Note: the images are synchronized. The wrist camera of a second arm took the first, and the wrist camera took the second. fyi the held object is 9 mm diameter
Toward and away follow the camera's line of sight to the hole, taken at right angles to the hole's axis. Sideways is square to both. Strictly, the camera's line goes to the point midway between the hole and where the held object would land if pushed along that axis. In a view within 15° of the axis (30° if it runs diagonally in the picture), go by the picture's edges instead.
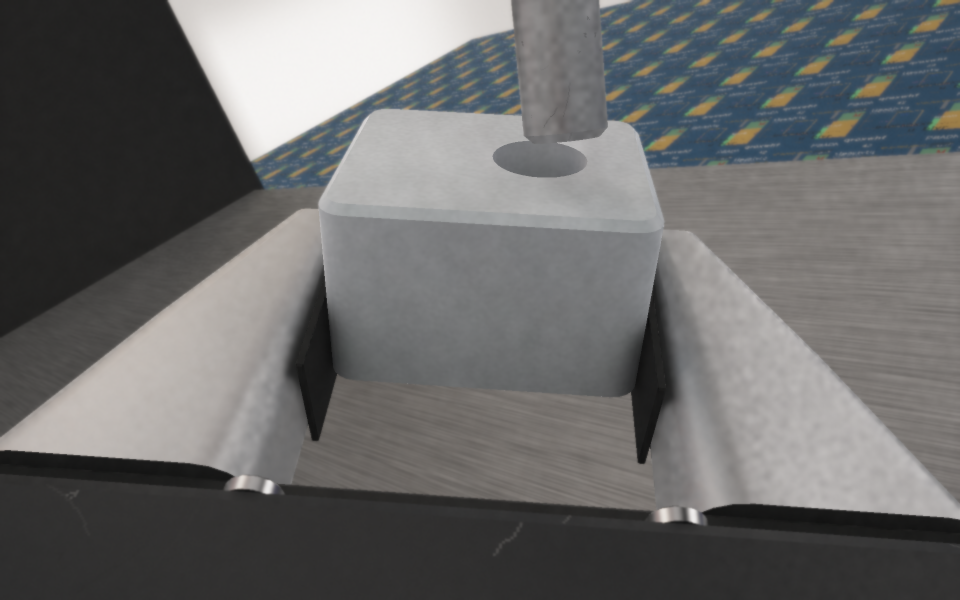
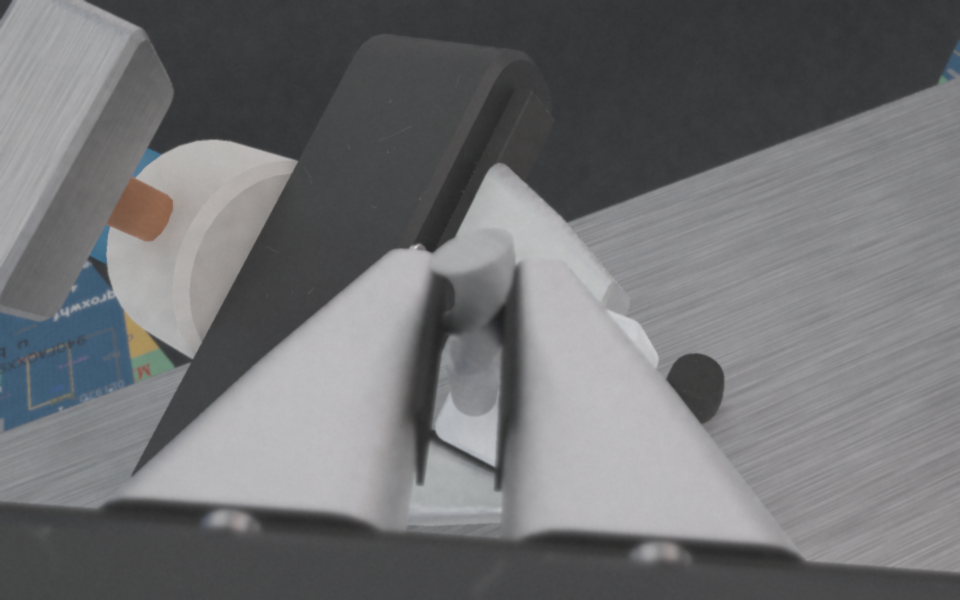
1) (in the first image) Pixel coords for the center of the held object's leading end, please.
(566, 139)

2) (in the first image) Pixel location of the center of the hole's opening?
(539, 158)

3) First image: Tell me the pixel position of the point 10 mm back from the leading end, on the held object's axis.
(558, 42)

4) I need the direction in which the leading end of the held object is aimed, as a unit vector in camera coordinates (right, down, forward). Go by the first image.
[0.11, 0.96, 0.25]

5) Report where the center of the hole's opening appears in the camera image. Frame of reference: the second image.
(524, 404)

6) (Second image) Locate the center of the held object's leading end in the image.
(474, 394)

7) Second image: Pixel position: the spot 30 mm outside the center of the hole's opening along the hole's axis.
(470, 372)

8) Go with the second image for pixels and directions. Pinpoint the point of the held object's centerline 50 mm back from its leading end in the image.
(472, 318)

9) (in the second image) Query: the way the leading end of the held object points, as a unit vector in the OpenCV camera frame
[0.00, 0.31, 0.95]

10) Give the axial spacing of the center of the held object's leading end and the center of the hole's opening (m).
0.0056 m

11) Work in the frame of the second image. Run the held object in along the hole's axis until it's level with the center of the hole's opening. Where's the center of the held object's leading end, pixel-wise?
(484, 399)

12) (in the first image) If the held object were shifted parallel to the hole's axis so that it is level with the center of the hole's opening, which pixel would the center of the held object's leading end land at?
(561, 187)

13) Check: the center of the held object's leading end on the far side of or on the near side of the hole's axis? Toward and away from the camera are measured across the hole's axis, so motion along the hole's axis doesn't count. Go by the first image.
Near side

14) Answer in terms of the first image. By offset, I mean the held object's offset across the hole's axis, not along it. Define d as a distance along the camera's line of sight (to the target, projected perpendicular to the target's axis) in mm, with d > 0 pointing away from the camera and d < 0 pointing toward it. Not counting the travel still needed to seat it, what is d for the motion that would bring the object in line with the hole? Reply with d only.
8.1

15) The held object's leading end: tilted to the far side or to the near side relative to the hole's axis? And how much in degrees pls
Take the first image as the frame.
Near side, 18 degrees

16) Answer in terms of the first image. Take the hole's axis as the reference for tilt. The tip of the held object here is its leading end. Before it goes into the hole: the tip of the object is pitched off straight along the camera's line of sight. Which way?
Toward the lens

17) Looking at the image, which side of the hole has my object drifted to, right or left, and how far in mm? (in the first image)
Right, 2.8 mm

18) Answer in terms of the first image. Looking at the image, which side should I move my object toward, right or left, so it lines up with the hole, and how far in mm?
Left, 2.8 mm
